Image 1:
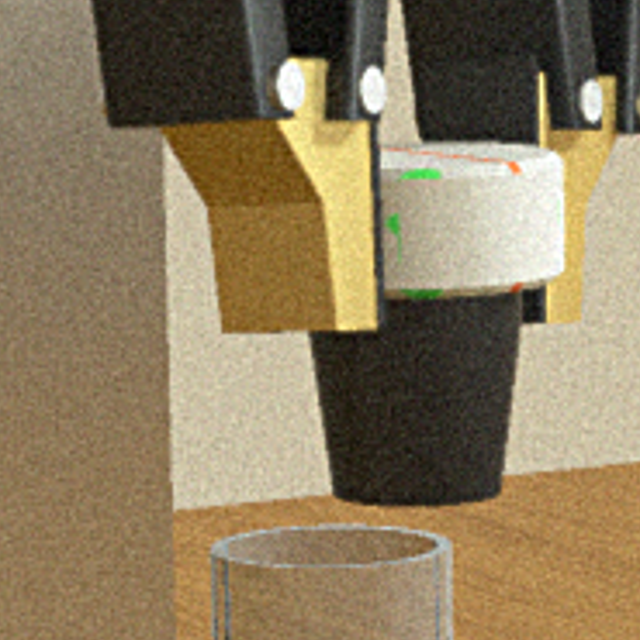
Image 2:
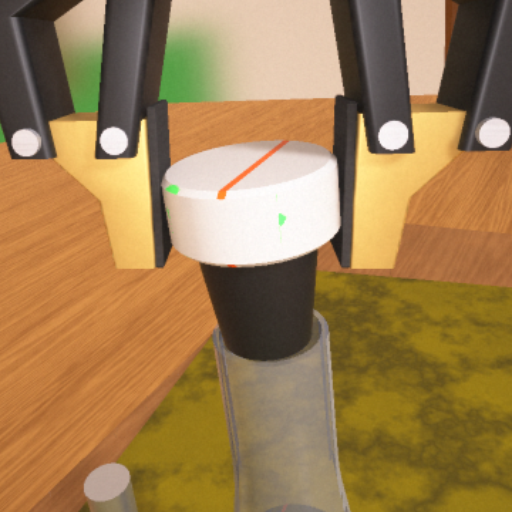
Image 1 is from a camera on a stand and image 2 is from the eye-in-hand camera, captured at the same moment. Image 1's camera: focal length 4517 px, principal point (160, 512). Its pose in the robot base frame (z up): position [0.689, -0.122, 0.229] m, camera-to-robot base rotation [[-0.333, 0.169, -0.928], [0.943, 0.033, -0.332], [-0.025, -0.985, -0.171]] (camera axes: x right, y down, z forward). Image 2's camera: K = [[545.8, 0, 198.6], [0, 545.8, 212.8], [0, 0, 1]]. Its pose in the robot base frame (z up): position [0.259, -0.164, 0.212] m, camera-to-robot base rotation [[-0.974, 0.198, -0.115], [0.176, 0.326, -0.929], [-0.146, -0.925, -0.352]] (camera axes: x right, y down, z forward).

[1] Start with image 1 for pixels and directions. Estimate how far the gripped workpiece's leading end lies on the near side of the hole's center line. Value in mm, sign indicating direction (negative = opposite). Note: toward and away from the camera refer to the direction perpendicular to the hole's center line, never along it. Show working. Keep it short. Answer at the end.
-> Image 1: lower end at (417, 493), hole at (330, 546)
Image 2: lower end at (267, 333), hole at (269, 330)
Let g be the gap along the axis, d the offset away from image 1's camera, and s the offset to the right in image 1
s ≈ 9.3 mm
In image 1 it looks 5.4 mm out along the axis: 0.98 g + 0.18 d = 5.4
In image 2 it looks -0.5 mm across the axis (right is positive): 0.86 d + 0.5 s = -0.5
Solving: g = 6.6 mm, d = -6.0 mm
Final answer: 6.0

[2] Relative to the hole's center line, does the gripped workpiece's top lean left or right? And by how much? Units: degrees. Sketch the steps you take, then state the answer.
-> Lower end at (417, 493)
30 mm back along its center line: (412, 211)
If it were straight, that would be at (412, 211)
The difference has a component of 0.0 px right
At about 9.61 px/mm, that's 0.0 / 9.61 = 0.0 mm
Its top leans asin(0.0 / 30) = 0° that way
Final answer: 0°
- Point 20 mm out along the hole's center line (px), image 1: (326, 362)
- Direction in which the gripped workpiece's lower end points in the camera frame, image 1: [0.03, 0.98, 0.17]
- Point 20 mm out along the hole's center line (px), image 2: (259, 249)
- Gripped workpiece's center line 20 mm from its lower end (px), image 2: (256, 243)
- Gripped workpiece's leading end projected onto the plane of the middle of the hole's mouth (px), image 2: (270, 361)
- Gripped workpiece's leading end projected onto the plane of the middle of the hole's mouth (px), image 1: (418, 554)
